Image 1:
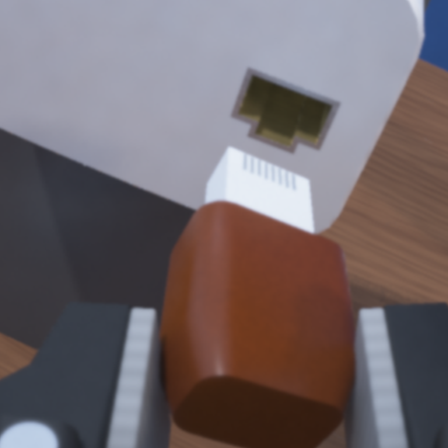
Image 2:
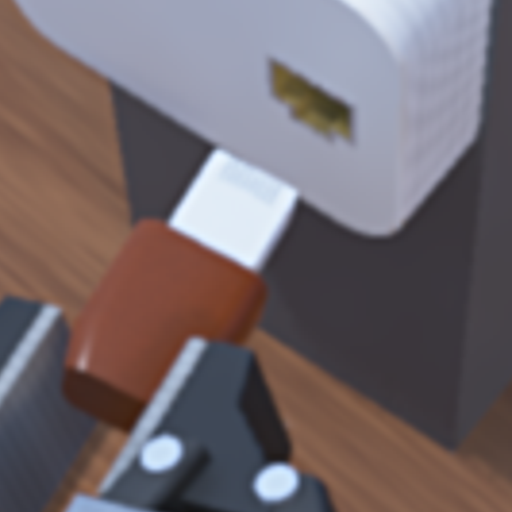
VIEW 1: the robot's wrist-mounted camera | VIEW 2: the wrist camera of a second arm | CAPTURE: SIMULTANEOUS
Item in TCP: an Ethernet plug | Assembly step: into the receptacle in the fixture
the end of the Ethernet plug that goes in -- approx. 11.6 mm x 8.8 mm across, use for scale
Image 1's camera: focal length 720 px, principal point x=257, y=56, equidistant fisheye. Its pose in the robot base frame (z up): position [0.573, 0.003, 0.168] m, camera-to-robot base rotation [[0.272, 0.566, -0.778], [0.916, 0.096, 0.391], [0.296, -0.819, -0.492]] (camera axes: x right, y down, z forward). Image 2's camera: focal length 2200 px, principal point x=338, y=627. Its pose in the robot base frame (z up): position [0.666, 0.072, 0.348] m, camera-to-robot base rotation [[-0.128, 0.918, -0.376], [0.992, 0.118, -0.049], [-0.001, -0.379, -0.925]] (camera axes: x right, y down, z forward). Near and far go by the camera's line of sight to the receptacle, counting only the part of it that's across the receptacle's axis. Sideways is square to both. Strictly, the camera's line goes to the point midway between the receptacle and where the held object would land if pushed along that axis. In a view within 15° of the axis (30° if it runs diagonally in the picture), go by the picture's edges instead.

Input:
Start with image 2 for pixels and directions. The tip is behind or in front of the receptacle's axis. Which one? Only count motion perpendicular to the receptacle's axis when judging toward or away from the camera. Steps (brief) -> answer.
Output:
Image 2: tip at x=254, y=183, receptacle at x=311, y=100
Image 1: tip at x=257, y=181, receptacle at x=284, y=109
Let g be the gap along the axis, d the offset away from image 2's camera, and s the offset to the right in image 2
s ≈ 1.4 mm
In image 2 it looks 12.7 mm out along the axis: 0.89 g + 0.46 d = 12.7
In image 1 it looks 10.0 mm out along the axis: 0.54 g + 0.75 d + 0.38 s = 10.0
Solving: g = 12.3 mm, d = 3.7 mm
So: Behind
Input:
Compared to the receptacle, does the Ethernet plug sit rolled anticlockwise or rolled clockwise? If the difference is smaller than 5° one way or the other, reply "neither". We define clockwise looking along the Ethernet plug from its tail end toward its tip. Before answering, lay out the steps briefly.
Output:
Across its tip, its midline runs from x=214, y=162 to x=294, y=204
Matched to the receptacle, that would run from x=213, y=167 to x=294, y=200
So it's rolled about 9° clockwise
So: Clockwise
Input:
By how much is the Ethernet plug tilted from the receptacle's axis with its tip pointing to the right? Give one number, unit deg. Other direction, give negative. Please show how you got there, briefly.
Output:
Tip at x=254, y=183
30 mm back along its center line: x=145, y=359
If it were straight, that would be at x=109, y=349
The difference has a component of 33.4 px to the right
At about 8.2 px/mm, that's 33.4 / 8.2 = 4.1 mm
Its tail end leans asin(4.1 / 30) = 8° that way, so its tip points to the left
So: -8
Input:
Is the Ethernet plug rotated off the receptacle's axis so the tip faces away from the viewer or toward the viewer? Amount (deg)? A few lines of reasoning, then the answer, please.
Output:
If it were straight, the Ethernet plug would be seen about 65° from end-on
It's seen about 56° from end-on
Its tail end leans 65 - 56 = 9° toward the viewer, so its tip points away from the viewer
So: Away, 9°
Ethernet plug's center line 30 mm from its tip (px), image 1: x=257, y=356
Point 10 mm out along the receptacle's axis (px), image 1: x=271, y=148
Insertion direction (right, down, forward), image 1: [0.20, -0.45, 0.87]
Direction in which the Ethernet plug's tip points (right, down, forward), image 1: [0.00, -0.44, 0.90]
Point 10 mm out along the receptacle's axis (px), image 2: x=265, y=154
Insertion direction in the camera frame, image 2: [0.59, -0.75, 0.31]
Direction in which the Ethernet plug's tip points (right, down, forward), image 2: [0.43, -0.80, 0.42]
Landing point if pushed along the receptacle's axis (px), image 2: x=311, y=118
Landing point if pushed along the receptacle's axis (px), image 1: x=274, y=130
